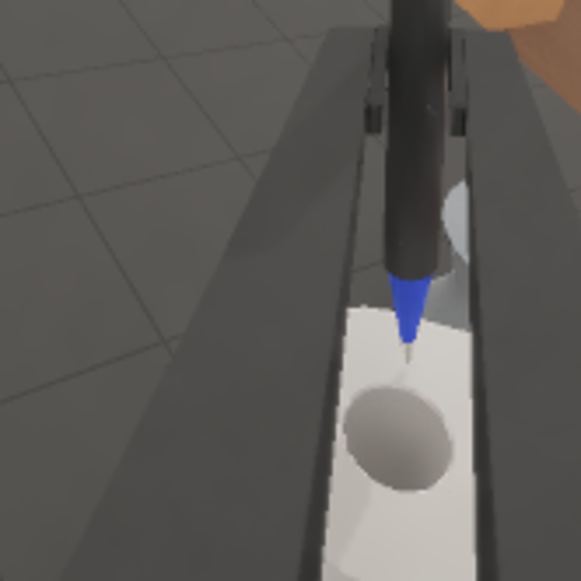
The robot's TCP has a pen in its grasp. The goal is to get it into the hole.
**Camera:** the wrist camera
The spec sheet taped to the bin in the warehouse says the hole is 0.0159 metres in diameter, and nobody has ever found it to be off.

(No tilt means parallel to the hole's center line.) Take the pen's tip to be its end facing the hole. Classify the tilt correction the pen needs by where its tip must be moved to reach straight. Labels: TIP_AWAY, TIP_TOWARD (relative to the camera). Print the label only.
TIP_TOWARD

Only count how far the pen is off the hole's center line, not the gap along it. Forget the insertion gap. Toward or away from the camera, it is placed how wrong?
Too far away from the camera

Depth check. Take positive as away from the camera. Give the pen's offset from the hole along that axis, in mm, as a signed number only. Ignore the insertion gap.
+11.3

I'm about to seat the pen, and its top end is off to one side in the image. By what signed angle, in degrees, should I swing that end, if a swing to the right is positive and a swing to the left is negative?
17°
